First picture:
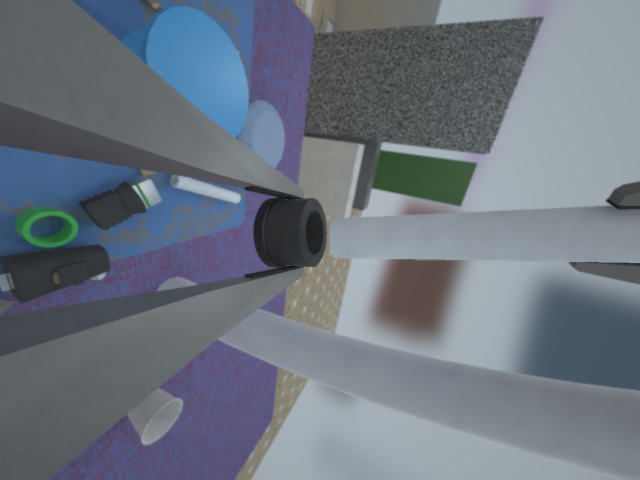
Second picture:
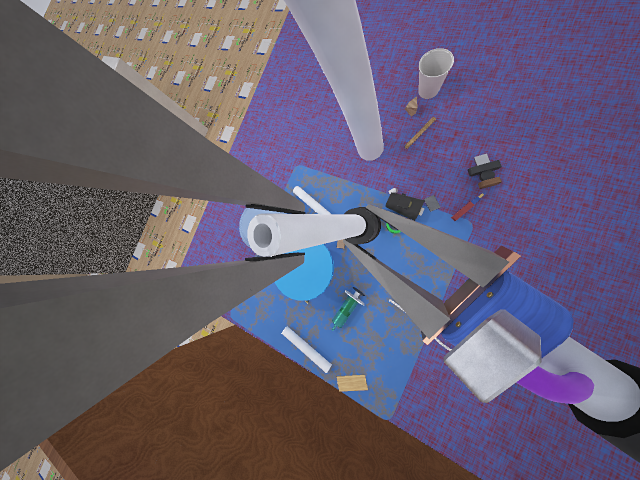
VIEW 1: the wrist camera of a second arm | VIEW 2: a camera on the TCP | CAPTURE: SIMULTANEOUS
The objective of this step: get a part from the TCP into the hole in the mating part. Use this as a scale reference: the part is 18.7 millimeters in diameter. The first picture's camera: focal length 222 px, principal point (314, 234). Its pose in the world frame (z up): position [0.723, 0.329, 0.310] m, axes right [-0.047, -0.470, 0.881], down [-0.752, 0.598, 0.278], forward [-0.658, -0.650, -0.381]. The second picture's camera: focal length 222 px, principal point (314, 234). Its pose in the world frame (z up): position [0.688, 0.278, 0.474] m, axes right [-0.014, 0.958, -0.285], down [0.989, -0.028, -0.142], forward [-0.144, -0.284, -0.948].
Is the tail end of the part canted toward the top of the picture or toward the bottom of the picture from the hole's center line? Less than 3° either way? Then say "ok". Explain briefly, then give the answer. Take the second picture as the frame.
Tip at (355, 225)
50 mm back along its center line: (331, 228)
If it were straight, that would be at (334, 228)
The difference has a component of 1.2 px toward the top of the picture
At about 1.46 px/mm, that's 1.2 / 1.46 = 0.8 mm
Its tail end leans asin(0.8 / 50) = 1° that way, so its tip points toward the bottom of the picture
=> ok
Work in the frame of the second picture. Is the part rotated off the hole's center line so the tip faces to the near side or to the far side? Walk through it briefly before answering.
If it were straight, the part would be seen about 16° from end-on
It's seen about 19° from end-on
Its tail end leans 19 - 16 = 3° to the far side, so its tip points to the near side
=> near side
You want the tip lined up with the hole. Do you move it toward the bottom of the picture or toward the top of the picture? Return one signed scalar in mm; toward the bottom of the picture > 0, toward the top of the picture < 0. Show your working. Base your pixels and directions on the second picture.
Tip at (355, 225), hole at (356, 226)
Gap along the axis ≈ 10.6 mm
Pushed straight in, it lands at (358, 224)
Its miss has a component of 1.2 px toward the top of the picture
Scale that way ≈ 1.08 px/mm
Offset = 1.2 / 1.08 = 1.1 mm
=> 1.1
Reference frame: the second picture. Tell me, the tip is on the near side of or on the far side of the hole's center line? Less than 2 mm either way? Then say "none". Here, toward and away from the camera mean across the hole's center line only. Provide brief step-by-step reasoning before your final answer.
The second picture: tip at (355, 225), hole at (356, 226)
The first picture: tip at (335, 238), hole at (315, 232)
Let g be the gap along the axis, d the offset away from the second picture's camera, and s the offset downward in the second picture
s ≈ -1.1 mm
In the second picture it looks 0.4 mm out along the axis: 0.28 g + 0.96 d + 0.01 s = 0.4
In the first picture it looks 9.4 mm out along the axis: 0.92 g + 0.28 d - 0.27 s = 9.4
Solving: g = 10.7 mm, d = -2.7 mm
=> near side
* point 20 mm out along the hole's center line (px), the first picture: (355, 232)
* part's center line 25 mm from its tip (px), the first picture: (390, 237)
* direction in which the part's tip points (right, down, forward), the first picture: [-0.94, 0.02, 0.35]
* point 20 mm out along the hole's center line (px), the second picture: (349, 227)
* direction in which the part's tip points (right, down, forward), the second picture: [0.49, -0.07, 0.87]
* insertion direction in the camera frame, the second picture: [0.45, -0.08, 0.89]
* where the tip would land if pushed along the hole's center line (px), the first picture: (314, 238)
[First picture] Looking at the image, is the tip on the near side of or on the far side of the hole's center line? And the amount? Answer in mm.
1.1 mm to the near side
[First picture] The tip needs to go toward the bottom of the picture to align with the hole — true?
no
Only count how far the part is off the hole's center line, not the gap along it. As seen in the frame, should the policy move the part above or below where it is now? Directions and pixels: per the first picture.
Above
